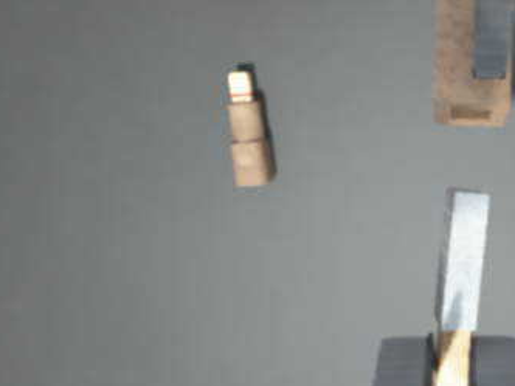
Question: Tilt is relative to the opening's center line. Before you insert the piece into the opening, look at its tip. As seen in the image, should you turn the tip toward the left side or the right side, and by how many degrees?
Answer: The left side, 4 degrees

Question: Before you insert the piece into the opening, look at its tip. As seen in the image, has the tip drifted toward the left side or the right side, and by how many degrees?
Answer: The right side, 4 degrees

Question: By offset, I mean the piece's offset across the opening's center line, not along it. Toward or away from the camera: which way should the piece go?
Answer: Toward the camera

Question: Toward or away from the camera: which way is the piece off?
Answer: Away from the camera

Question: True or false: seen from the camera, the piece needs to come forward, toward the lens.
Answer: True

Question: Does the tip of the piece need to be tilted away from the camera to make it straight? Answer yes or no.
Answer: yes

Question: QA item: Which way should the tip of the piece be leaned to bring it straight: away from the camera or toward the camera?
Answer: The tip should be leaned 11° away from the camera.
